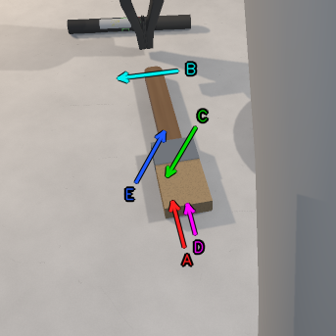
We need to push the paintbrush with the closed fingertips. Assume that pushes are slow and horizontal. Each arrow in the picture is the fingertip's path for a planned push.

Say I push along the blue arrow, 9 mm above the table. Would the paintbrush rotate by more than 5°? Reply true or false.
false
